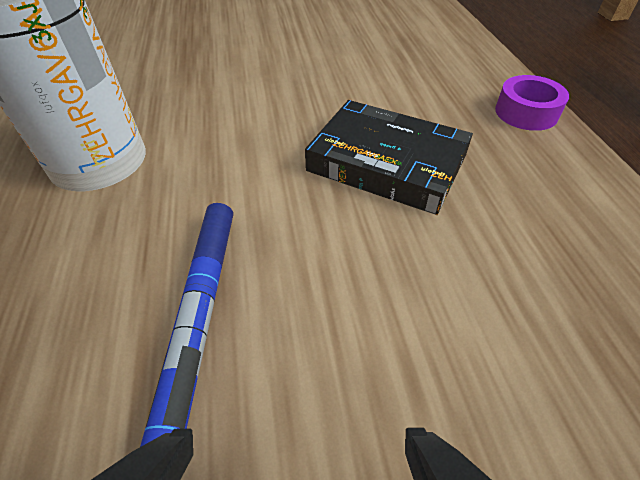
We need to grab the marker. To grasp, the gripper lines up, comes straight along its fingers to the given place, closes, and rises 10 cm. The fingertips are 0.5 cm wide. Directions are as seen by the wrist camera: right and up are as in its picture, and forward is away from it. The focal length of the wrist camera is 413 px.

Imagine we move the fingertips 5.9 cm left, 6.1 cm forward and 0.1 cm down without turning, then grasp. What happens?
It slips out of the fingers as they lift.

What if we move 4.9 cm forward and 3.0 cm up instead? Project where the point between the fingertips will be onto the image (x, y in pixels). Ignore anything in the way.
[305, 305]

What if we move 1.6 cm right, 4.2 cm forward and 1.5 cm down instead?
[347, 427]

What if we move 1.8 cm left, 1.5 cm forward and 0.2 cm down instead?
[244, 424]

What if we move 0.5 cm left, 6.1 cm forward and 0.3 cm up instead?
[294, 364]

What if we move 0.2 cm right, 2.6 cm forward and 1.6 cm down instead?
[308, 451]

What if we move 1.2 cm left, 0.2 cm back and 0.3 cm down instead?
[255, 458]

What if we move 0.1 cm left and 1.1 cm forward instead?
[297, 423]
